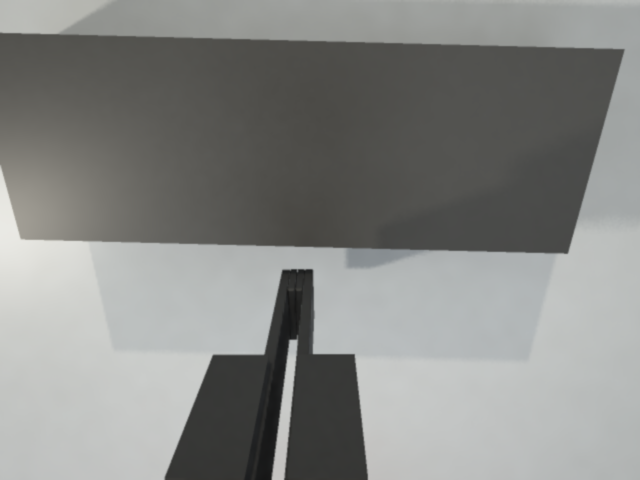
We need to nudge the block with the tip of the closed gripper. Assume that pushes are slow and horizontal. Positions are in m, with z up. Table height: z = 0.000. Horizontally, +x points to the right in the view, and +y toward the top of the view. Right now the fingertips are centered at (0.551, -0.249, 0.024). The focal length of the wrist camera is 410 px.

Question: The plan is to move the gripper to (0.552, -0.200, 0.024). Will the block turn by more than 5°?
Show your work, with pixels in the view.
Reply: The push goes from (298, 292) to (296, 158).
In the view, it goes mostly up.
The center of mass is at (297, 143). Projected to the push's height, it's at (296, 147).
The push's line passes through the center of mass.
Pushing up, through the center of mass, slides it with almost no turn.
Answer: No

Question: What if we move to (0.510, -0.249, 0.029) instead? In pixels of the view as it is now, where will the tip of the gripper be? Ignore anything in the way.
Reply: (180, 299)

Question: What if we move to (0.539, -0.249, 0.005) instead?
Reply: (271, 269)
